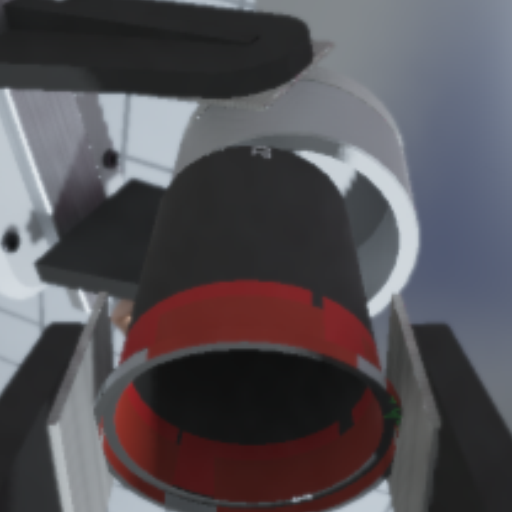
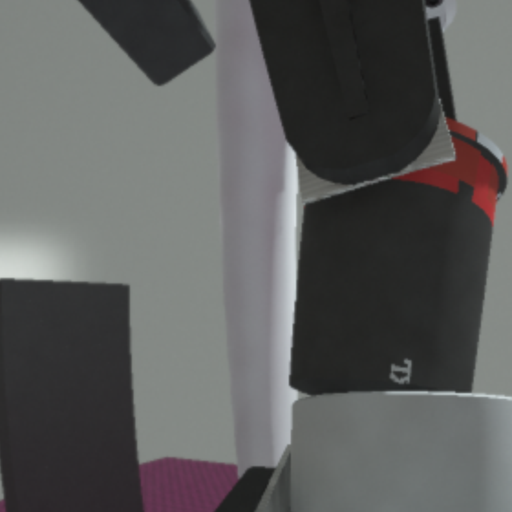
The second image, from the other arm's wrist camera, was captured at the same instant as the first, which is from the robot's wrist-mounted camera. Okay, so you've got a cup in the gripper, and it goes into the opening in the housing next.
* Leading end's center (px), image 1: x=253, y=224
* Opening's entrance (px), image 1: x=288, y=246
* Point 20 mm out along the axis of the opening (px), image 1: x=285, y=336
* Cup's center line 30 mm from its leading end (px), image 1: x=249, y=381
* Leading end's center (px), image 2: x=379, y=395
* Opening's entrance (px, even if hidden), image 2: x=416, y=407
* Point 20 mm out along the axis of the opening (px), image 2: x=418, y=288
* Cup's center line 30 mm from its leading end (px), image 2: x=398, y=218
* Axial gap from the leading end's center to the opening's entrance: 1 mm
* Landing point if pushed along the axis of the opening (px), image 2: x=379, y=403
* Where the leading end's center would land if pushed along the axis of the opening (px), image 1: x=253, y=219
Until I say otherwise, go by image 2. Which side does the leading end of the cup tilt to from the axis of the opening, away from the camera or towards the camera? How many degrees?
Towards, 1.4 degrees
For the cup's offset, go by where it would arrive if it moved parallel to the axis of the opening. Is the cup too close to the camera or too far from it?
Too close
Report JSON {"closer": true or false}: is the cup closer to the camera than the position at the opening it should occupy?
{"closer": true}
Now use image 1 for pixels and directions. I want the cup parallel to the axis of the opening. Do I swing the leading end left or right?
Right
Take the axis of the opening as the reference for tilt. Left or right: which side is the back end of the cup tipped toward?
Right
